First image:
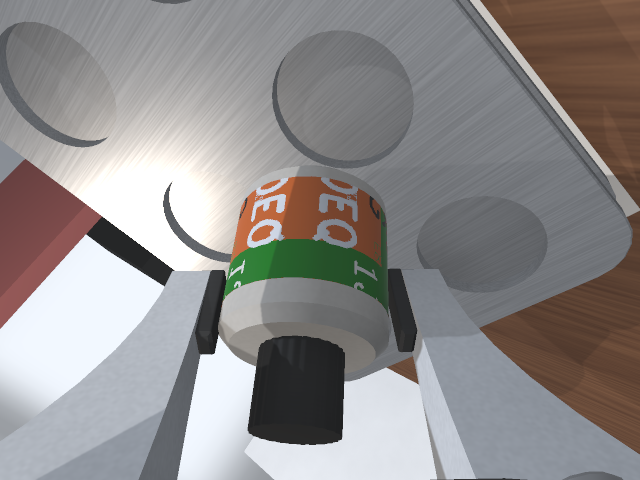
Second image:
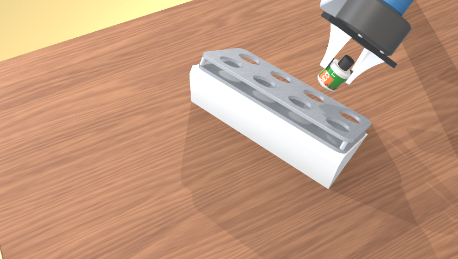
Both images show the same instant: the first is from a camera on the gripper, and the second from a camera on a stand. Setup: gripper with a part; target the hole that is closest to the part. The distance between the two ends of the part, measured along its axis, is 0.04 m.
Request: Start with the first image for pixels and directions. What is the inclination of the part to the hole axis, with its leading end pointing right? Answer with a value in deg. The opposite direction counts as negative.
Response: -13
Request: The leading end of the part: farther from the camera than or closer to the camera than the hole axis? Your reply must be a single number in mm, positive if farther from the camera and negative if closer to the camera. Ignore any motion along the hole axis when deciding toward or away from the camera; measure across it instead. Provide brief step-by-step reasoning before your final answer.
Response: The first image: leading end at (314, 206), hole at (340, 105)
The second image: leading end at (325, 83), hole at (314, 96)
Let g be the gap along the axis, d the offset away from the first image's camera, and s the offset to the right in the first image
s ≈ 2.6 mm
In the first image it looks 18.6 mm out along the axis: 0.42 g + 0.91 d - 0.03 s = 18.6
In the second image it looks 17.8 mm out along the axis: 0.96 g - 0.27 d + 0.06 s = 17.8
Solving: g = 21.4 mm, d = 10.7 mm
Answer: +10.7
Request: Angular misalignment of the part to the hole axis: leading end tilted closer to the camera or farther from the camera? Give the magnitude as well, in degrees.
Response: 14° closer
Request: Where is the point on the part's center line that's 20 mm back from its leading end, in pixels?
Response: (306, 303)
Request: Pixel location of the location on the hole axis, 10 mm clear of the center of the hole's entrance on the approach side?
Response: (331, 126)
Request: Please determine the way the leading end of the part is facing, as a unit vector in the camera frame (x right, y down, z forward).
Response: [0.06, -0.83, 0.56]
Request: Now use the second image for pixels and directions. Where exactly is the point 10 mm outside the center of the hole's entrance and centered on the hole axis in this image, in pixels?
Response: (318, 88)
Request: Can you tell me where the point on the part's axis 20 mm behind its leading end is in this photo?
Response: (337, 71)
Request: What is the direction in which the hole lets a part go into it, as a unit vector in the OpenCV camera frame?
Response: [-0.37, 0.83, 0.41]
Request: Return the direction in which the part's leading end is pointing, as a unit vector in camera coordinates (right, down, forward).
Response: [-0.53, 0.61, 0.59]
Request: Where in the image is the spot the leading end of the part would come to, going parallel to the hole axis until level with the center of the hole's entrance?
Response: (317, 100)
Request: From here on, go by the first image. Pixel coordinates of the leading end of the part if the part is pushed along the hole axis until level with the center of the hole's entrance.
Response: (335, 152)
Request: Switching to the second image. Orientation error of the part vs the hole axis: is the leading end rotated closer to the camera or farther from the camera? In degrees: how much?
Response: 11° farther
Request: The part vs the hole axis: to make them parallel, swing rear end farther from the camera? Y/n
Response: yes
